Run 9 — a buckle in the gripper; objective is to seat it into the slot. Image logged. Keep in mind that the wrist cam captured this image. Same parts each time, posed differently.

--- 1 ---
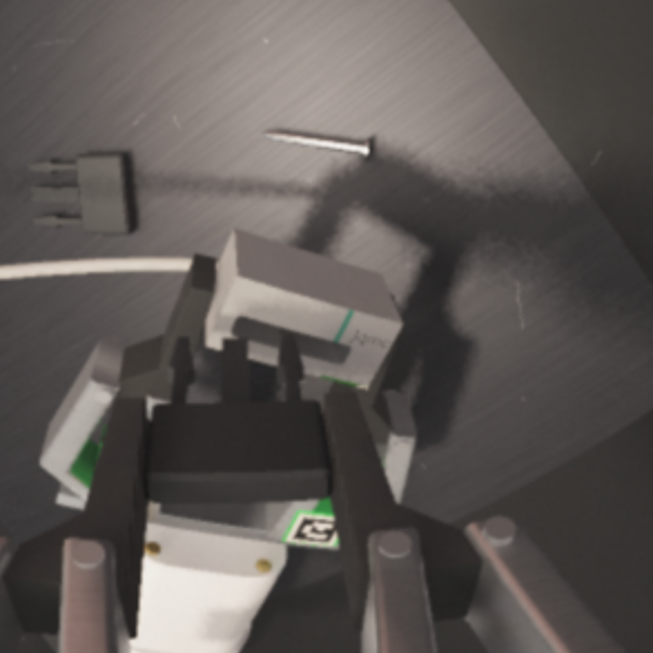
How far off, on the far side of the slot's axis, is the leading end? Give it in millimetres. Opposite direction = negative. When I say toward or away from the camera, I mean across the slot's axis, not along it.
-7.8
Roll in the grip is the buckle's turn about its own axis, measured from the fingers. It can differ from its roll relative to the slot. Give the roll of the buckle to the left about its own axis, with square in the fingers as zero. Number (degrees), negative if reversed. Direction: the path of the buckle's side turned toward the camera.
0
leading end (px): (235, 345)

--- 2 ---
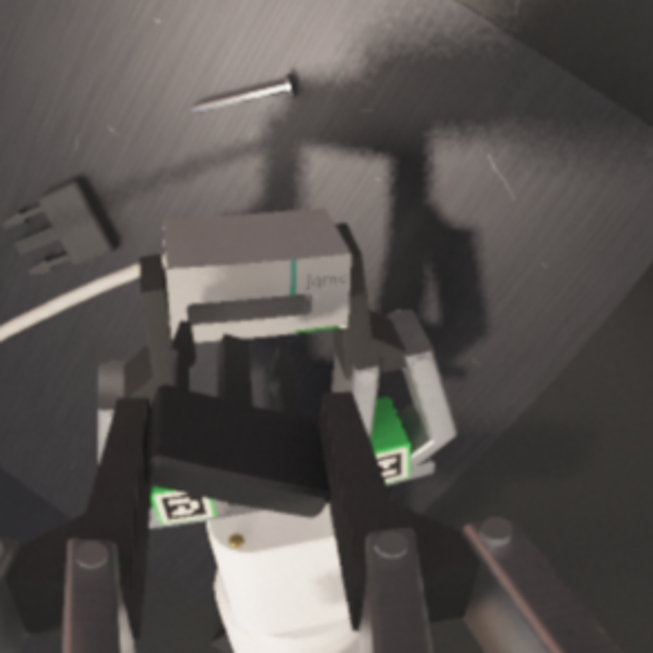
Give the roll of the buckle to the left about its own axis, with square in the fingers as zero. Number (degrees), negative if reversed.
-20
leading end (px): (232, 343)

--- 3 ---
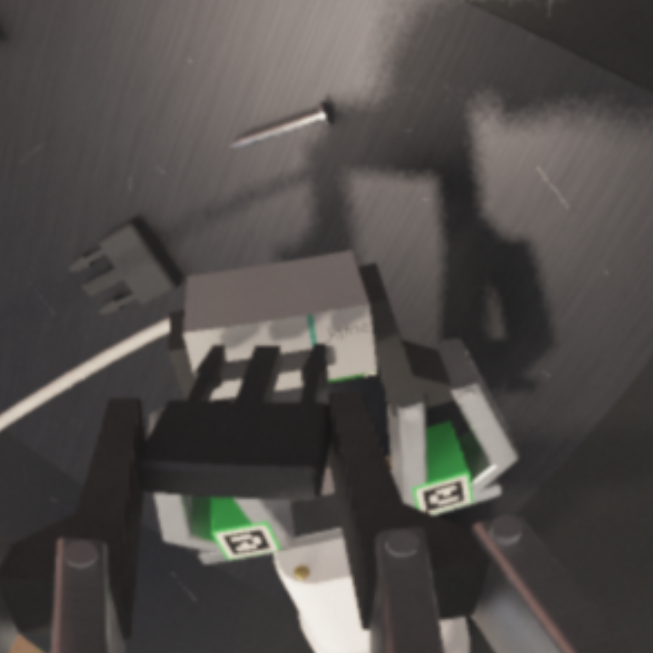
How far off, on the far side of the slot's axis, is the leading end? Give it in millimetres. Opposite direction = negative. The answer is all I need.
-7.6
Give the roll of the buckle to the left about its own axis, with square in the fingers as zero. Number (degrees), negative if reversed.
6
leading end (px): (269, 353)

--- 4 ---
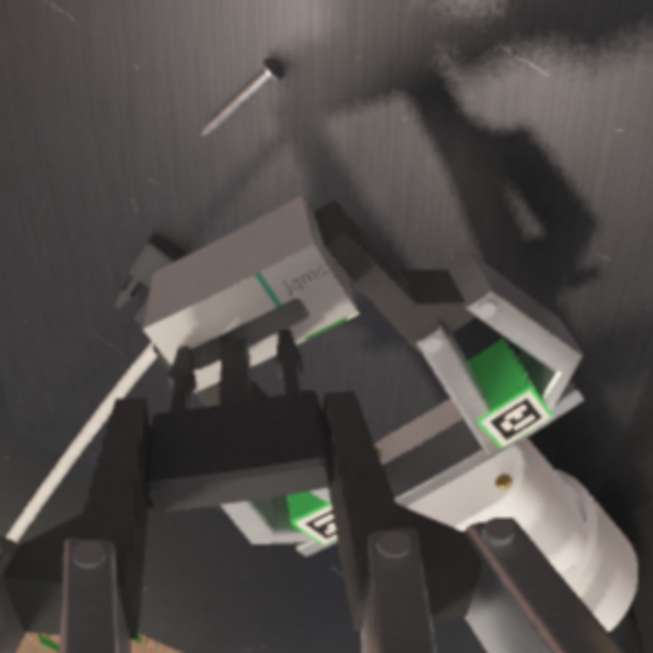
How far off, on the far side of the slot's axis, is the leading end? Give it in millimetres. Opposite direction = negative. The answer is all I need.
2.5
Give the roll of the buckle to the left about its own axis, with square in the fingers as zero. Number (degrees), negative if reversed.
10
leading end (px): (235, 347)
